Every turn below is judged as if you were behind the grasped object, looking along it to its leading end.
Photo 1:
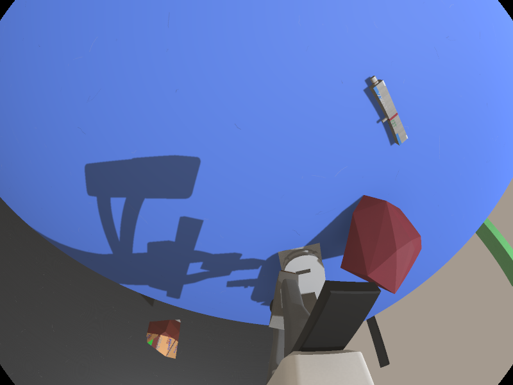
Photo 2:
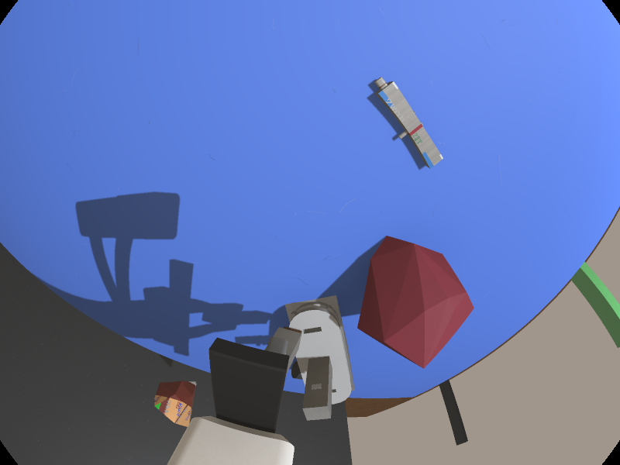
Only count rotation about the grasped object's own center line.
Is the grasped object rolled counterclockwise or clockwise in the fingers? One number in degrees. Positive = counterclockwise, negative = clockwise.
1
